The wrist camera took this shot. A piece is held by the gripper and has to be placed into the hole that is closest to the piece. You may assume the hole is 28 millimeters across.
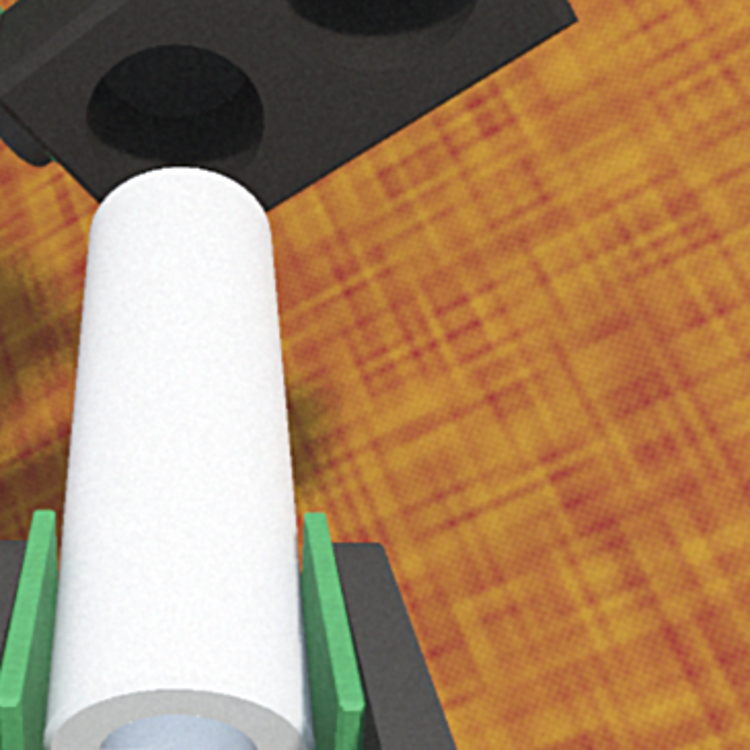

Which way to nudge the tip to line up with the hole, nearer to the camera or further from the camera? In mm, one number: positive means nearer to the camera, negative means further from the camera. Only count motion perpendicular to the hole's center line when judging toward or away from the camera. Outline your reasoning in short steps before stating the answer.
Tip at (179, 243), hole at (174, 125)
Gap along the axis ≈ 28.0 mm
Pushed straight in, it lands at (179, 135)
Its miss has a component of 9.7 px further from the camera
Scale that way ≈ 5.49 px/mm
Offset = 9.7 / 5.49 = 1.8 mm
Answer: 1.8
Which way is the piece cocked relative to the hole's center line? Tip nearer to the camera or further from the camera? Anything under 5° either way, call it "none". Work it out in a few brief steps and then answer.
If it were straight, the piece would be seen about 37° from end-on
It's seen about 38° from end-on
Its tail end leans 38 - 37 = 1° further from the camera, so its tip points nearer to the camera
Answer: none
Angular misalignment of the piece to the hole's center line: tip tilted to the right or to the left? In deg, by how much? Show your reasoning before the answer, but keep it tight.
Tip at (179, 243)
50 mm back along its center line: (179, 527)
If it were straight, that would be at (179, 523)
The difference has a component of 0.6 px to the left
At about 9.17 px/mm, that's 0.6 / 9.17 = 0.1 mm
Its tail end leans asin(0.1 / 50) = 0° that way
Answer: 0°
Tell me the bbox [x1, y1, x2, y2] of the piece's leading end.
[89, 168, 270, 311]
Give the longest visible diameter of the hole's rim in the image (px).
179 px
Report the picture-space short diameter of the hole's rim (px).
153 px
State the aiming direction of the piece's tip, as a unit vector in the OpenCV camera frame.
[0.03, -0.67, 0.74]
